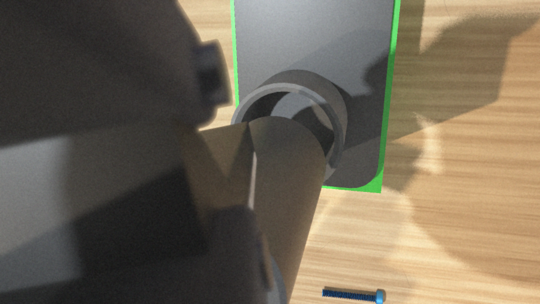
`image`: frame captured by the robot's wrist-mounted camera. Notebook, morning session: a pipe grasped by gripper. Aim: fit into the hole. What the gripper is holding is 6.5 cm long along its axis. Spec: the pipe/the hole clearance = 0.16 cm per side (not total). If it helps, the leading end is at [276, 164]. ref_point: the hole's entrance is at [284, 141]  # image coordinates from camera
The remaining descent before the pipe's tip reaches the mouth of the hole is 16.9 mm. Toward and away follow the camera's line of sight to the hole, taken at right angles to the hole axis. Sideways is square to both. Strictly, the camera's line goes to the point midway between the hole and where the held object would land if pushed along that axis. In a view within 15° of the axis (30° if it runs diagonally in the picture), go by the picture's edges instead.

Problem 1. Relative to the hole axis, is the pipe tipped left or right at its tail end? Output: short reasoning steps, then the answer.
Leading end at [276, 164]
20 mm back along its center line: [260, 188]
If it were straight, that would be at [261, 191]
The difference has a component of 1.8 px left
At about 3.43 px/mm, that's 1.8 / 3.43 = 0.5 mm
Its tail end leans asin(0.5 / 20) = 1° that way, so its leading end points right
Answer: Left
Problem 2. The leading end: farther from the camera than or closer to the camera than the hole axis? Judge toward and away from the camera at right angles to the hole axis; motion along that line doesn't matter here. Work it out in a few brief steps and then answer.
Leading end at [276, 164], hole at [284, 141]
Gap along the axis ≈ 16.9 mm
Pushed straight in, it lands at [285, 147]
Its miss has a component of 4.7 px farther from the camera
Scale that way ≈ 2.42 px/mm
Offset = 4.7 / 2.42 = 1.9 mm
Answer: Farther
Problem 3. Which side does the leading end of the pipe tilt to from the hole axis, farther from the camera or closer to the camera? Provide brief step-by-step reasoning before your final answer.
If it were straight, the pipe would be seen about 27° from end-on
It's seen about 25° from end-on
Its tail end leans 27 - 25 = 2° closer to the camera, so its leading end points farther from the camera
Answer: Farther
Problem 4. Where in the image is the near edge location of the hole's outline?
[308, 99]
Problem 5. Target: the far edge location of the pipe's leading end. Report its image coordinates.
[254, 201]
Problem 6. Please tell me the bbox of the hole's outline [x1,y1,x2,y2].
[238, 92, 333, 185]
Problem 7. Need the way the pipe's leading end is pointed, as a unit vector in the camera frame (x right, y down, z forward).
[0.23, -0.33, 0.92]
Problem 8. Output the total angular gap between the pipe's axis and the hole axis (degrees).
2
